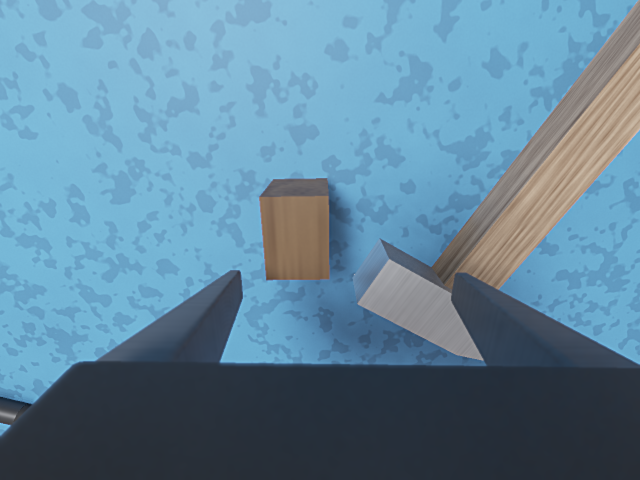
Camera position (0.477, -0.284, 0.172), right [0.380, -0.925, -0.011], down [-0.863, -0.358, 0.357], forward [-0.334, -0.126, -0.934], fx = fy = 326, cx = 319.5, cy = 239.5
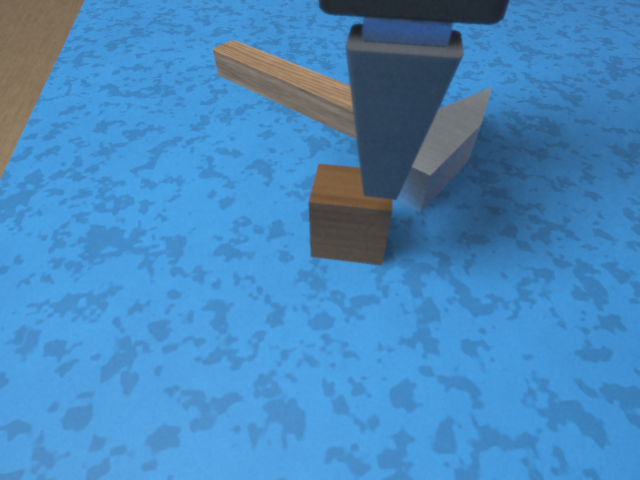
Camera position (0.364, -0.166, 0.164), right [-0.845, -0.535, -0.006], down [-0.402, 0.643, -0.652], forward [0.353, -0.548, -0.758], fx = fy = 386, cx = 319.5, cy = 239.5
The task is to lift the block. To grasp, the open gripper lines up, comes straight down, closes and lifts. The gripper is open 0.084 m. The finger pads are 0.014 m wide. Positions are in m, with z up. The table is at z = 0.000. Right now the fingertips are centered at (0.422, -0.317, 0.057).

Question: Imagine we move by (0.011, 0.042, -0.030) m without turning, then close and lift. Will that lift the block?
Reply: Yes.

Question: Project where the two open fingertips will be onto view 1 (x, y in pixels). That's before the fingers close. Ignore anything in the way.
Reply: (177, 200) and (360, 202)

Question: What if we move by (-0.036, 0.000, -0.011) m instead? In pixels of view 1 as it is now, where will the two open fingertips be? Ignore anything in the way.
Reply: (224, 334) and (404, 337)
